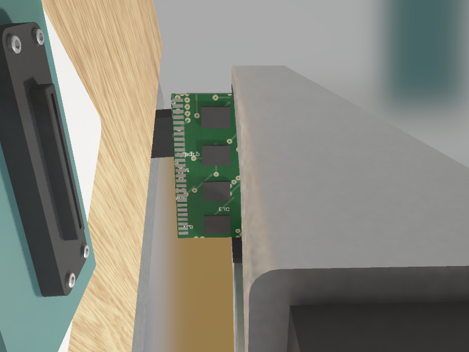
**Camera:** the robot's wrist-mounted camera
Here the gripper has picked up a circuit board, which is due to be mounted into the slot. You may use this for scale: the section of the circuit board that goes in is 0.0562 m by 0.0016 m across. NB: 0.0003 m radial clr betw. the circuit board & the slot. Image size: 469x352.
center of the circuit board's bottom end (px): (174, 169)
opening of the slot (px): (67, 164)
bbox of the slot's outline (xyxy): [50, 93, 81, 229]
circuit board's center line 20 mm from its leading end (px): (230, 169)
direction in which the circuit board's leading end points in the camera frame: [-1.00, 0.01, -0.02]
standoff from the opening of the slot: 43 mm
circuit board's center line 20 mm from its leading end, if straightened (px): (230, 166)
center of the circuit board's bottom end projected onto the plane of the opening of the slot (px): (56, 177)

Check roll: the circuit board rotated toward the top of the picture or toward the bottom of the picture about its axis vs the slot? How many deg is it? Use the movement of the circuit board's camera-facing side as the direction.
0 degrees

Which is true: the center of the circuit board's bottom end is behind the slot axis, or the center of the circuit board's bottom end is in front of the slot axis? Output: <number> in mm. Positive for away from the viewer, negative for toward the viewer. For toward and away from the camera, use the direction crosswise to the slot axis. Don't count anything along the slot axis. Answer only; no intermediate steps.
-10

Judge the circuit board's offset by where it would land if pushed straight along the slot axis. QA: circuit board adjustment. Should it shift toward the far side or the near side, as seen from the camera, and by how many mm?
Far side, 10 mm

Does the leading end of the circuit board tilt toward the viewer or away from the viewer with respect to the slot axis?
toward

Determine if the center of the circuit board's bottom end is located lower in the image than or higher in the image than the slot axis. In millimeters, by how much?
lower, 4 mm

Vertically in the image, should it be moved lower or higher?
Higher
